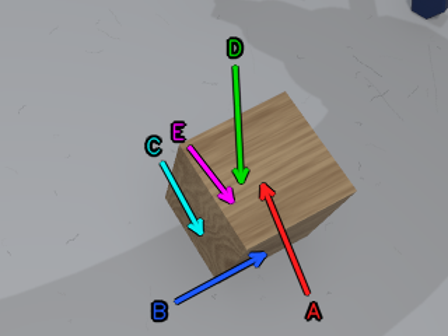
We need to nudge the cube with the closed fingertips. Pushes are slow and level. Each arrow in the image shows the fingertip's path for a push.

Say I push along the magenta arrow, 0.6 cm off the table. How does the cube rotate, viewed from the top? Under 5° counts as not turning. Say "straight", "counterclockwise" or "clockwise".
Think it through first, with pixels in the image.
The push goes from [189, 147] to [231, 201].
In the image, it goes mostly down.
The center of mass is at [249, 194]. Projected to the push's height, it's at [238, 212].
The push's line passes through the center of mass.
Pushing down, through the center of mass, slides it with almost no turn.
Answer: straight
